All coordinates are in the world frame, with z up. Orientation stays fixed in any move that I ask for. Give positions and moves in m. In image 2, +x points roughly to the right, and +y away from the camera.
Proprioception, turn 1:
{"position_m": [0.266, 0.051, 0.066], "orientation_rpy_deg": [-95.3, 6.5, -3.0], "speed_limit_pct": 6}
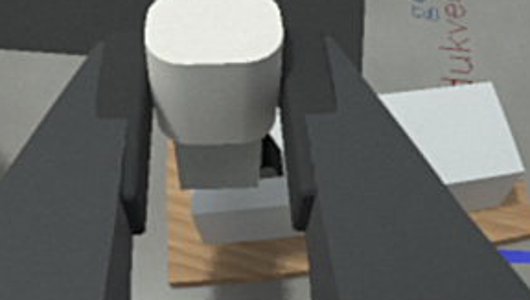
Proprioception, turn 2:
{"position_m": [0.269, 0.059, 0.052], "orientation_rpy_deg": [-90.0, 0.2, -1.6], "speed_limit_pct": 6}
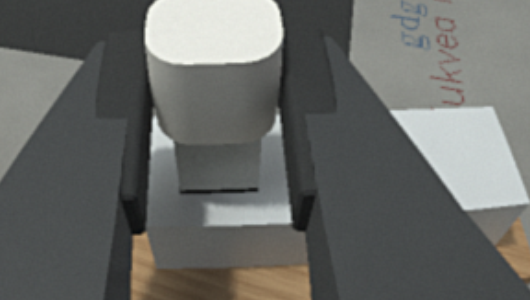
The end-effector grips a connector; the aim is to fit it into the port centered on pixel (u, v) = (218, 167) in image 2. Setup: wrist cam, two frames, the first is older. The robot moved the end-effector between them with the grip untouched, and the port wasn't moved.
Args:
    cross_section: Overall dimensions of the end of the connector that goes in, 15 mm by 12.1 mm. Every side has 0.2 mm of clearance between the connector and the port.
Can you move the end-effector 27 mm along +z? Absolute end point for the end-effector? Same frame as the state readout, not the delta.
[0.269, 0.059, 0.079]
